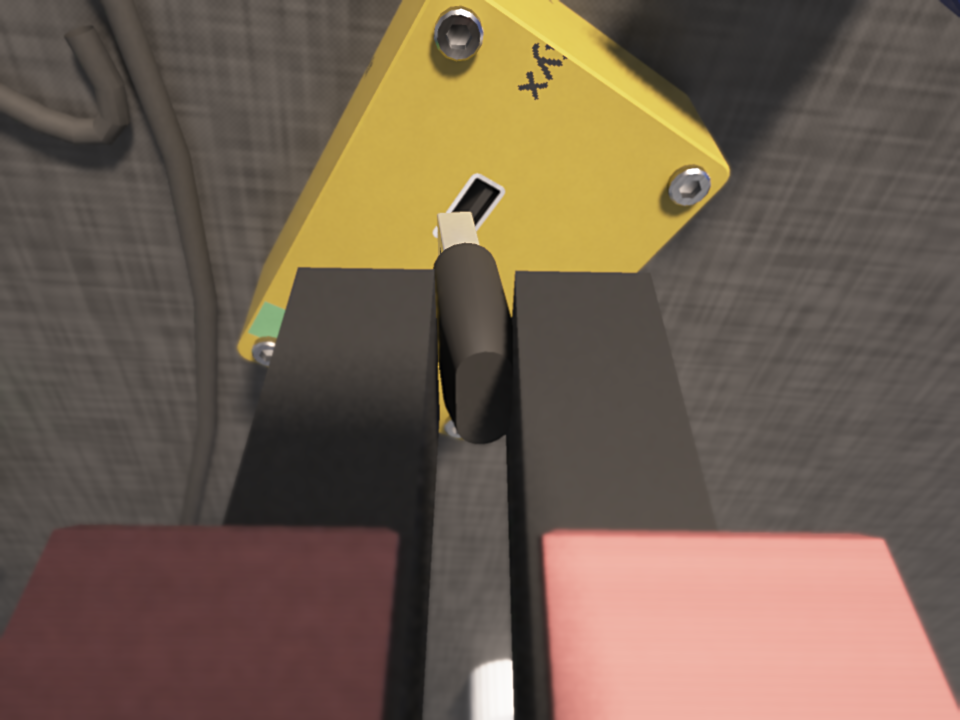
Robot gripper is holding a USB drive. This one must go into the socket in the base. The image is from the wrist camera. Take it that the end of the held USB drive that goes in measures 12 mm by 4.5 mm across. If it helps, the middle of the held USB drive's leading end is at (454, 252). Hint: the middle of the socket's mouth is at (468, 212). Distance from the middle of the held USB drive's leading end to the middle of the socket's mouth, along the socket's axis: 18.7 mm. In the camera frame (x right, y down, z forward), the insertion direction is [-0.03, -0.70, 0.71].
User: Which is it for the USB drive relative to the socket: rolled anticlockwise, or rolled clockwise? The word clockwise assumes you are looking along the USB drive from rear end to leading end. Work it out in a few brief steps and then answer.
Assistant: Across its leading end, its midline runs from (438, 253) to (471, 251)
Matched to the socket, that would run from (440, 245) to (468, 259)
So it's rolled about 32° anticlockwise
So: Anticlockwise

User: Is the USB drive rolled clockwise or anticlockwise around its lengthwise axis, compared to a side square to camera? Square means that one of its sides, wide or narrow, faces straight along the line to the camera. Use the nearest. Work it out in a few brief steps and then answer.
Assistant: Across its leading end, its midline runs from (438, 253) to (471, 251)
Square to the camera, that would run from (438, 255) to (471, 249)
So it's rolled about 9° clockwise
So: Clockwise

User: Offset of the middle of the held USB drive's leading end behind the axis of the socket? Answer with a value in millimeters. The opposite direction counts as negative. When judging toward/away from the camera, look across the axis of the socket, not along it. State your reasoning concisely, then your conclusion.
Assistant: Leading end at (454, 252), socket at (468, 212)
Gap along the axis ≈ 18.7 mm
Pushed straight in, it lands at (454, 180)
Its miss has a component of 31.9 px toward the viewer
Scale that way ≈ 5.59 px/mm
Offset = 31.9 / 5.59 = 5.7 mm
So: -5.7

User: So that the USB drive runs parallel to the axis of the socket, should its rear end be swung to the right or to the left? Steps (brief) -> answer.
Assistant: Leading end at (454, 252)
30 mm back along its center line: (483, 400)
If it were straight, that would be at (455, 423)
The difference has a component of 28.8 px to the right
At about 9.79 px/mm, that's 28.8 / 9.79 = 2.9 mm
Its rear end leans asin(2.9 / 30) = 6° that way, so its leading end points to the left
So: Left

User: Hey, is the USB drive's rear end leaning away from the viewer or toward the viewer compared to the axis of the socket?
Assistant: Toward

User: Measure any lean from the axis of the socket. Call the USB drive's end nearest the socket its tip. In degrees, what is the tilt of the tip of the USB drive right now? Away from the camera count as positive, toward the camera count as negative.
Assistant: +6°
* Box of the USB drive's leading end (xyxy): [436, 210, 471, 291]
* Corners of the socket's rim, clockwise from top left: (476, 176), (501, 190), (460, 246), (436, 233)
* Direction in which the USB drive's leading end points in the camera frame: [-0.13, -0.62, 0.78]
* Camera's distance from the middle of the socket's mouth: 11.2 cm
